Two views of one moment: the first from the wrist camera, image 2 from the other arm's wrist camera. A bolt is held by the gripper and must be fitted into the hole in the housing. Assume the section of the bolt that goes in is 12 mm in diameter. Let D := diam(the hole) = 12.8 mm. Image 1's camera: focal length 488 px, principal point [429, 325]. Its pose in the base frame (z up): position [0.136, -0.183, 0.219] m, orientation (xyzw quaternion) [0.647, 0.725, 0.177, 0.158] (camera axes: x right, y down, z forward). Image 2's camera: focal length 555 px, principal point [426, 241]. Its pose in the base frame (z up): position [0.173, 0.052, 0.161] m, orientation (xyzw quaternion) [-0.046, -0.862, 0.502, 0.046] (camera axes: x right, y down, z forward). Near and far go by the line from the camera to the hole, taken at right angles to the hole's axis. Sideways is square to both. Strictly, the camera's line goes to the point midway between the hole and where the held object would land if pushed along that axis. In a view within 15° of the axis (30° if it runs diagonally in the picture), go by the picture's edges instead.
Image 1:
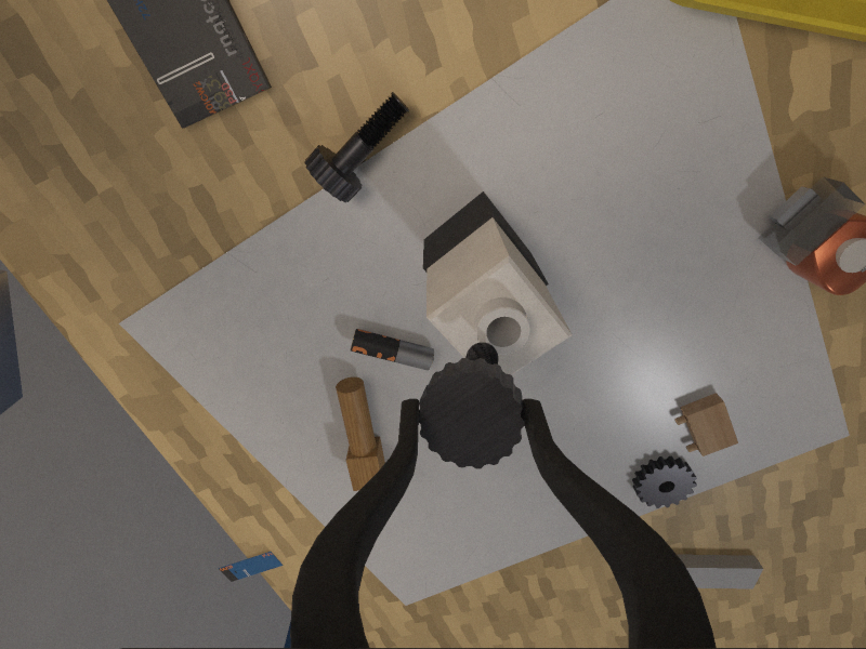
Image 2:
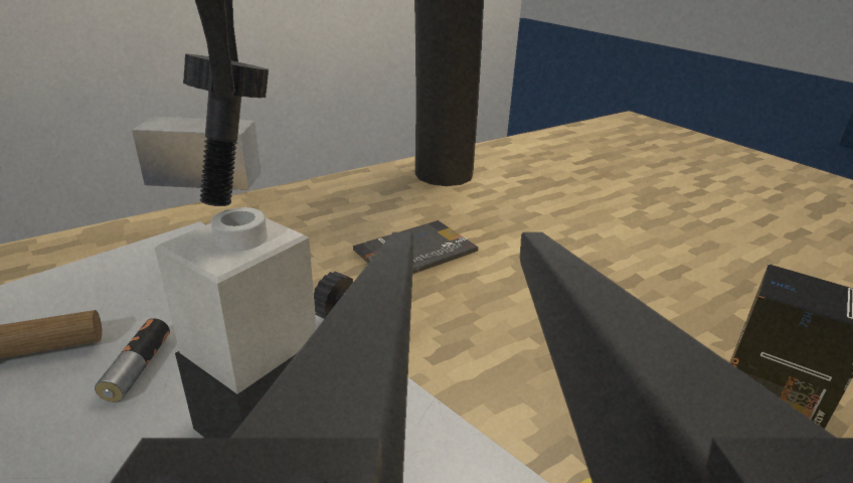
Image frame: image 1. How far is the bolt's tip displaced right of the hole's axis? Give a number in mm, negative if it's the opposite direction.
-9.6
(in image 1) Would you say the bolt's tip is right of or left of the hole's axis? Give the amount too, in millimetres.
9.6 mm left
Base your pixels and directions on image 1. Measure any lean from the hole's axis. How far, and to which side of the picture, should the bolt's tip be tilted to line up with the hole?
6° to the left
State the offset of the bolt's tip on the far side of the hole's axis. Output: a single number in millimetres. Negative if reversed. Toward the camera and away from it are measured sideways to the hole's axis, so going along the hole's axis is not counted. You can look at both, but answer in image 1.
6.1
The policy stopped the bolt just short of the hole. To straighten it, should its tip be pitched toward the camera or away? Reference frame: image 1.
Its tip should be pitched toward the camera.
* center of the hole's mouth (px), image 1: [503, 332]
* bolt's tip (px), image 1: [482, 356]
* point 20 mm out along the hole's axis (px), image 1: [511, 360]
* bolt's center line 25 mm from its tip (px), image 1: [477, 381]
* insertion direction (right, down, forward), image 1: [0.00, -0.46, 0.89]
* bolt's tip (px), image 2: [215, 202]
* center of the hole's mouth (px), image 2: [238, 218]
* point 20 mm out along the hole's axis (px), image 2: [230, 170]
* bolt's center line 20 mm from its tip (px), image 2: [220, 151]
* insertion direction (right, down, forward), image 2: [-0.03, 0.87, 0.49]
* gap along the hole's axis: 3.9 mm
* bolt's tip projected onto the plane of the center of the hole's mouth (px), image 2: [217, 211]
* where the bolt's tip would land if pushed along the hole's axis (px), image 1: [481, 351]
